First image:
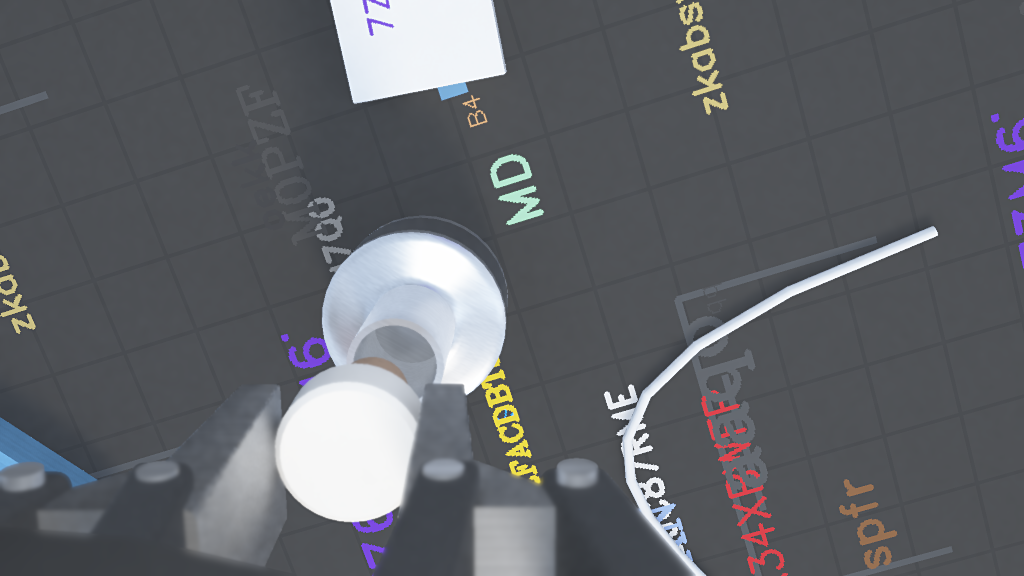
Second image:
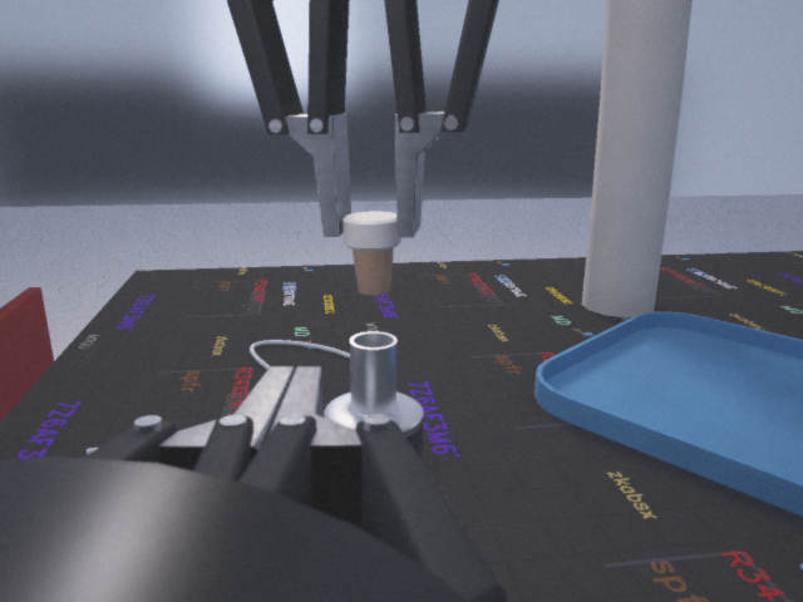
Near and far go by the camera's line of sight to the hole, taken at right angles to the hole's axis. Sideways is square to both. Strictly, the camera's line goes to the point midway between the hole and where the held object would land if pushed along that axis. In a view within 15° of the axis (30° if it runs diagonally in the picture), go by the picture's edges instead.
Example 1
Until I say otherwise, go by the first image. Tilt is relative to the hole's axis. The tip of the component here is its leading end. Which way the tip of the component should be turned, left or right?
It should be turned to the right.

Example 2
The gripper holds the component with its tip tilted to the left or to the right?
The tip is tilted to the left.

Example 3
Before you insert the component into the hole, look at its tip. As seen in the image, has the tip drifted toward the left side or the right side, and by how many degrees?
The left side, 2 degrees

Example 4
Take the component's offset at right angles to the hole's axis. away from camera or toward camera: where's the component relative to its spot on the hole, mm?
toward camera, 2 mm

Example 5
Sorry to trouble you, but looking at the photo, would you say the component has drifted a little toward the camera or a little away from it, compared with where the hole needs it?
toward

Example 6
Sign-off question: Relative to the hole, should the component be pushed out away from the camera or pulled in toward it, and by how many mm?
Out away from the camera, 2 mm

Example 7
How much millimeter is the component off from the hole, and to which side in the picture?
2 mm to the left

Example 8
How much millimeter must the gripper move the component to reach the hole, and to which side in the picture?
2 mm to the right
